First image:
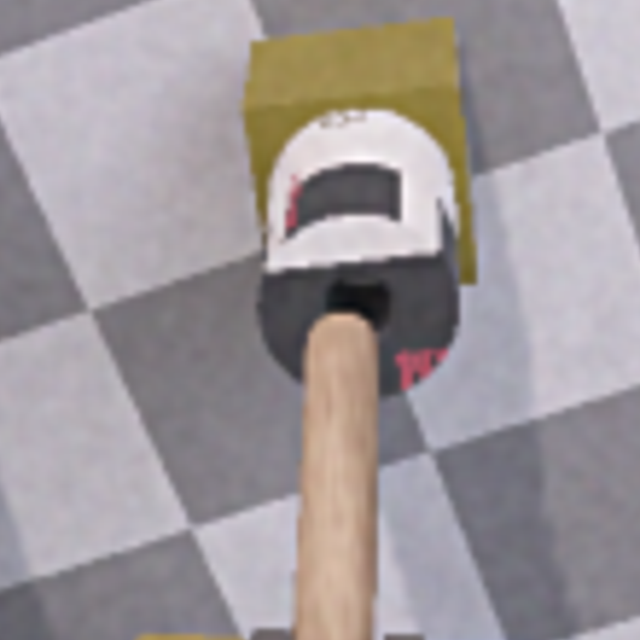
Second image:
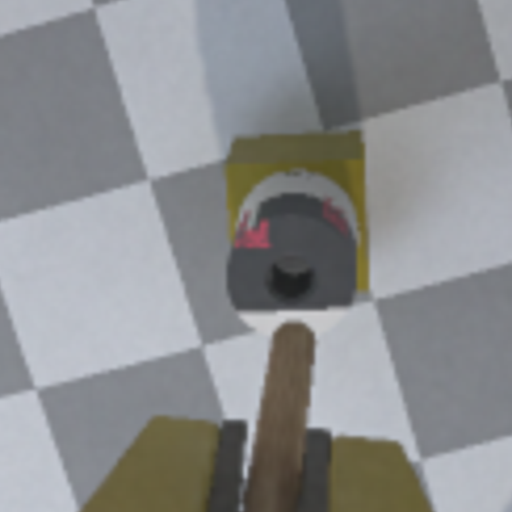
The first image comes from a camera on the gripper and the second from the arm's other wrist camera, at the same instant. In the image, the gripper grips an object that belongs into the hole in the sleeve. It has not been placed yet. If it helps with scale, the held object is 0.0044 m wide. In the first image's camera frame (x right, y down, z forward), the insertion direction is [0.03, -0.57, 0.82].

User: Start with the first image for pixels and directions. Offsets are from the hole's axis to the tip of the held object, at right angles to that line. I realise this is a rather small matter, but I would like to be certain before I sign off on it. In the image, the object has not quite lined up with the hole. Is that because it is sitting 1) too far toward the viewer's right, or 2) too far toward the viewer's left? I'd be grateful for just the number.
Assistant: 2
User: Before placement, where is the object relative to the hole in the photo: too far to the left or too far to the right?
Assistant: It's too far to the left.
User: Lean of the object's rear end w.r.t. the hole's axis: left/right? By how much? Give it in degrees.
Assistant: Right, 0.5°
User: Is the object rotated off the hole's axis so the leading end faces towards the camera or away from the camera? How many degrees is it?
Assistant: Towards, 1.0°
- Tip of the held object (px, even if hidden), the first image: (342, 341)
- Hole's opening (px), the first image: (358, 310)
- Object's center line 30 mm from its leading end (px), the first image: (335, 597)
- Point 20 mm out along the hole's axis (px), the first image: (353, 449)
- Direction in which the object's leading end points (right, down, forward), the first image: [0.02, -0.58, 0.81]
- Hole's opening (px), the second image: (291, 278)
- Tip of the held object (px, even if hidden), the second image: (294, 340)
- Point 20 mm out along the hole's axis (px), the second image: (283, 339)
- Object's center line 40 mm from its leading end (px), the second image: (272, 493)
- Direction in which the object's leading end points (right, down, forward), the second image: [0.08, -0.19, 0.98]
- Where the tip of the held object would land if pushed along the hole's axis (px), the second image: (297, 306)
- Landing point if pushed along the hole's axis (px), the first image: (345, 269)
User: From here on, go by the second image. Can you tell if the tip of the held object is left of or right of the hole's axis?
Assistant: Right
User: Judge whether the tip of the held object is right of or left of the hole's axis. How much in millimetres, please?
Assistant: Right, 1.0 mm
